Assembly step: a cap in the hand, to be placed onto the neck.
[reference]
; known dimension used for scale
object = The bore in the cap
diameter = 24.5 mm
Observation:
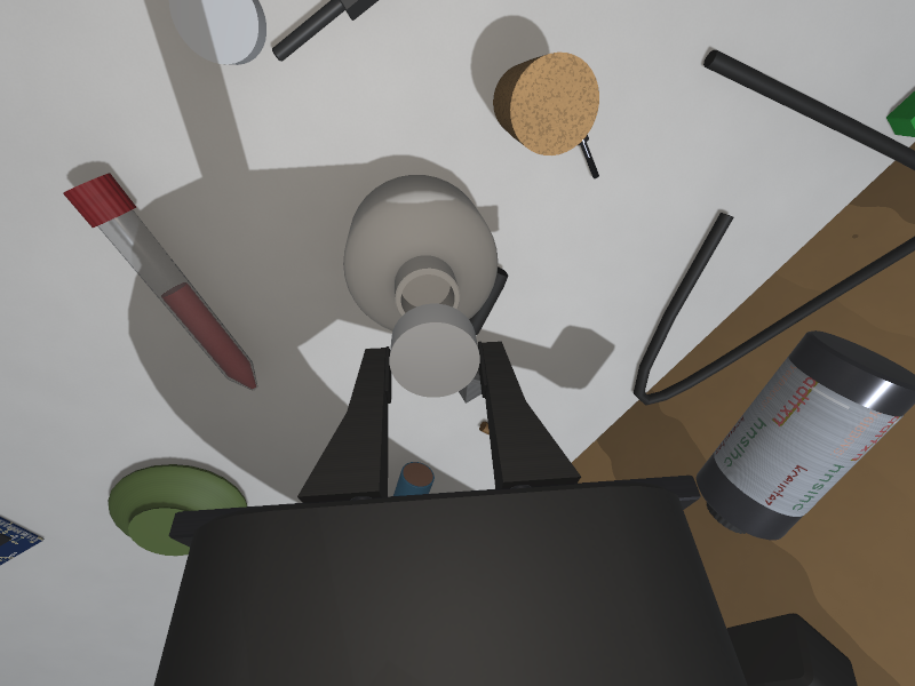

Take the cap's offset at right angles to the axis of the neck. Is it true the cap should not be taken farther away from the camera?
Yes

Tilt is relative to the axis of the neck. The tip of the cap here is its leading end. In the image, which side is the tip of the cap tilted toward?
Right

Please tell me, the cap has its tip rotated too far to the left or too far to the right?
Too far to the right.
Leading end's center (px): (433, 340)
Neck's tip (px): (428, 299)
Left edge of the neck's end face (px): (396, 305)
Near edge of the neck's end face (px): (422, 270)
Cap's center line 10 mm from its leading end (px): (434, 357)
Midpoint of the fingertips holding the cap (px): (434, 350)
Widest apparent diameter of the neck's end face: 63 px
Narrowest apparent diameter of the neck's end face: 57 px
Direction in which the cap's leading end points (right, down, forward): [-0.07, -0.52, 0.85]
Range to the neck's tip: 16.1 cm
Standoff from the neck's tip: 21 mm
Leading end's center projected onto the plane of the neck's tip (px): (428, 311)
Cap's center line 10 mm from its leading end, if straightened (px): (436, 357)
